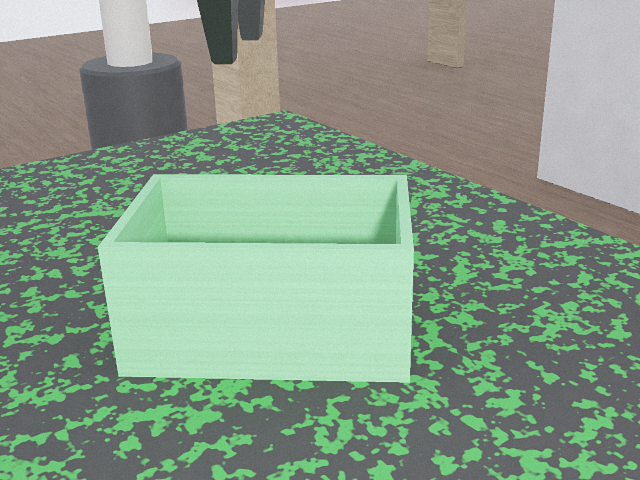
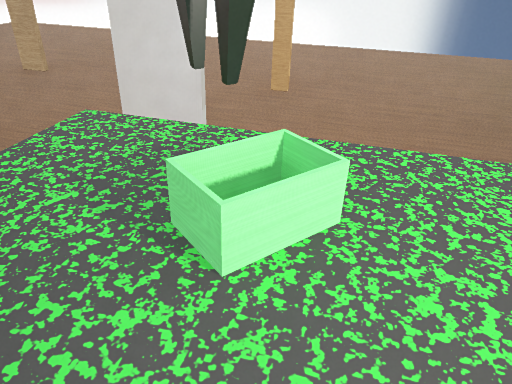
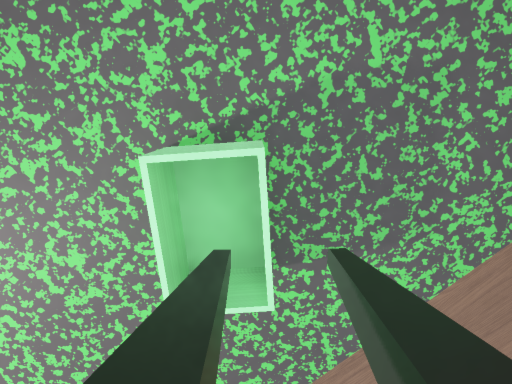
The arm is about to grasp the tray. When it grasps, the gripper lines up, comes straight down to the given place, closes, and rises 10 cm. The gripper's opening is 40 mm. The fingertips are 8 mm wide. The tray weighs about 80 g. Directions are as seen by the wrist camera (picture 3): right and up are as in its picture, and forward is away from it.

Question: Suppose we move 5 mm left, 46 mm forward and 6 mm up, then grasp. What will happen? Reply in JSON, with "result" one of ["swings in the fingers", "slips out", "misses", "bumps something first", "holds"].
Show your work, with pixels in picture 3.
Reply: Open fingertips: (229, 228) and (298, 227)
Their height above the table: 57 mm
Way in: clear.
Between the pads: nothing. They close 5 mm short of it.
Answer: {"result": "misses"}
